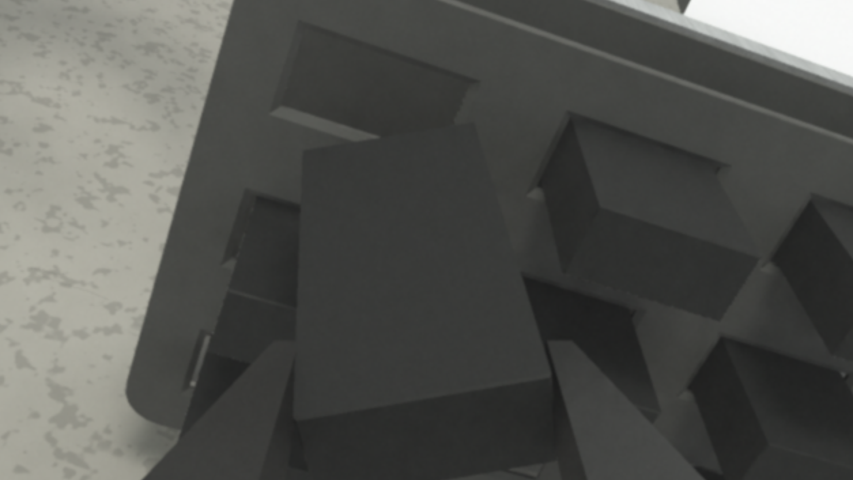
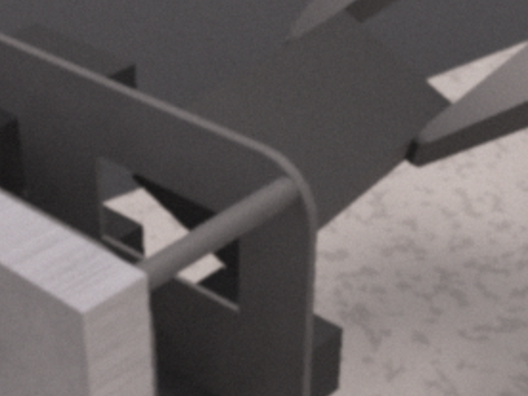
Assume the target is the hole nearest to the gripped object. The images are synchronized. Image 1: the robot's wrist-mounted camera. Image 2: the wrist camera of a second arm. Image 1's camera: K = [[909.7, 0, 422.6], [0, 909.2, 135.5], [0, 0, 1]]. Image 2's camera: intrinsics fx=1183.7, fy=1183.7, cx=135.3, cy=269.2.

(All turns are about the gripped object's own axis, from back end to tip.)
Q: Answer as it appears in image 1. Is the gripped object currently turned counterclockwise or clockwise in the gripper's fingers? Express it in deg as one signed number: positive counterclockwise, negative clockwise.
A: 7.7

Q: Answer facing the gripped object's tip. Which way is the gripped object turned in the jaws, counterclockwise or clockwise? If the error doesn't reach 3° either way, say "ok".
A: Clockwise
